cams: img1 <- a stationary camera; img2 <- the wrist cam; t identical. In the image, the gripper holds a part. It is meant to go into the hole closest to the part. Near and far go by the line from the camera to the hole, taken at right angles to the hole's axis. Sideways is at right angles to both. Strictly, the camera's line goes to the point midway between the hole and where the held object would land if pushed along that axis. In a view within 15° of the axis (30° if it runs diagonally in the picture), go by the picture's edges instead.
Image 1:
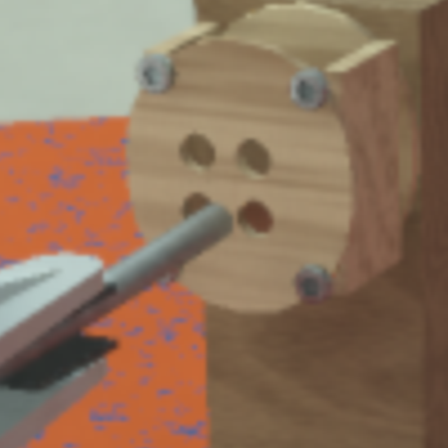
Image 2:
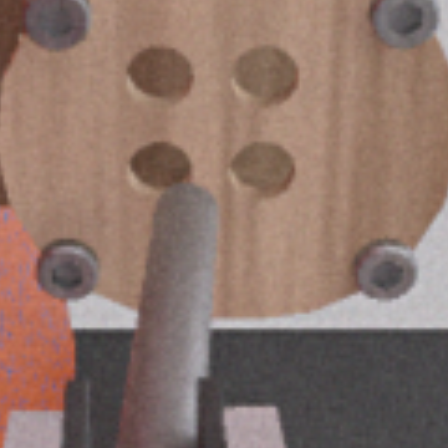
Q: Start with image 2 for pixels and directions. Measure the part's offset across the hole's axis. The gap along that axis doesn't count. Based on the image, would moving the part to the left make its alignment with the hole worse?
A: No
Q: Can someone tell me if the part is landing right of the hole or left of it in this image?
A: It's landing right of it.
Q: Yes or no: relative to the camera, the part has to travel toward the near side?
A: No
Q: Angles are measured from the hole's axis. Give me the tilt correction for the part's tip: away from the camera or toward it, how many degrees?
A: Toward the camera, 3°
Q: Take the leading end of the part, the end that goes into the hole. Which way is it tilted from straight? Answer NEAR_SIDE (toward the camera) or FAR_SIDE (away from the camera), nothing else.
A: FAR_SIDE
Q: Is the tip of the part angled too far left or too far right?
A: Too far right
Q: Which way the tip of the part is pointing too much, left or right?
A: It points too much to the right.
